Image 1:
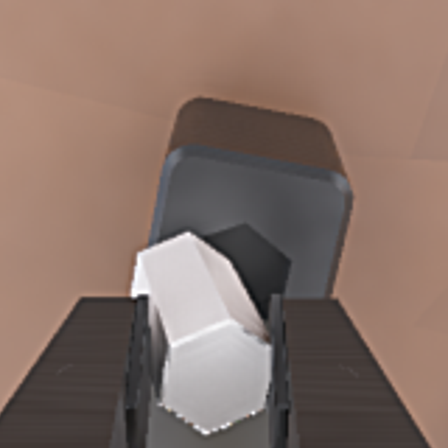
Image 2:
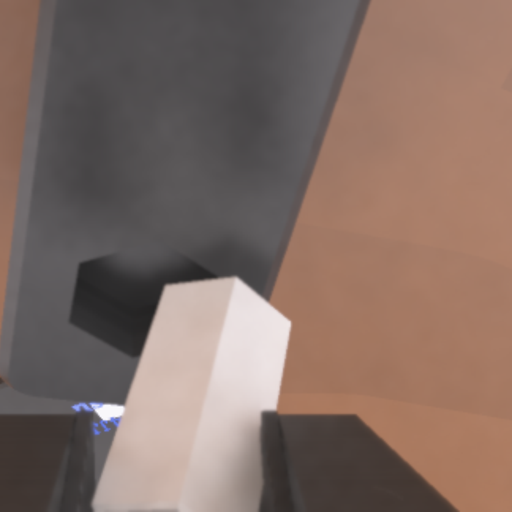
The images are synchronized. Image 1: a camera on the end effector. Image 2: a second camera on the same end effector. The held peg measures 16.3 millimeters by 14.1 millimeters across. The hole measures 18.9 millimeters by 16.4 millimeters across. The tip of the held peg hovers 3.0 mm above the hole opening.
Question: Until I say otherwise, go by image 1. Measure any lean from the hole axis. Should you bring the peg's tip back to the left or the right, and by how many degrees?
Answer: The right, 13°
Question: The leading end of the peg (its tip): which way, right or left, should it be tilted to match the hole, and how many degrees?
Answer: Right, 13°
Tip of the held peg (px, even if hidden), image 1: [179, 280]
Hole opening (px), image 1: [234, 279]
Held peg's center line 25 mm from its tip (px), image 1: [212, 362]
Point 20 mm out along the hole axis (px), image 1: [233, 337]
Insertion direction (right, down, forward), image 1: [0.02, -0.23, 0.97]
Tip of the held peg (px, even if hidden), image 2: [221, 326]
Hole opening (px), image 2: [145, 302]
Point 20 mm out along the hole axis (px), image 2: [143, 451]
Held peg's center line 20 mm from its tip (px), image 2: [183, 474]
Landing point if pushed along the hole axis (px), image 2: [219, 307]
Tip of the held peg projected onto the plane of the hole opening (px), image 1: [180, 272]
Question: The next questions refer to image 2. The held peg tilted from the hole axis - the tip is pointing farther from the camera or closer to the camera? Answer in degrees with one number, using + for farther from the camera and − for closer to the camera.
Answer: 2
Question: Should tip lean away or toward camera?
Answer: toward
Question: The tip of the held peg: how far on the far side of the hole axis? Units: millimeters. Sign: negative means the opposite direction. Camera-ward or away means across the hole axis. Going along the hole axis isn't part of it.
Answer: 1.1
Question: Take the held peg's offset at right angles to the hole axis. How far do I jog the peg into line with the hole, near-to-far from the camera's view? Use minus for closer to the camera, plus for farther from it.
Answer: -1.1 mm
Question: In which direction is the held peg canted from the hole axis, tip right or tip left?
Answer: Right
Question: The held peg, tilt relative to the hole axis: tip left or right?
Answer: Right
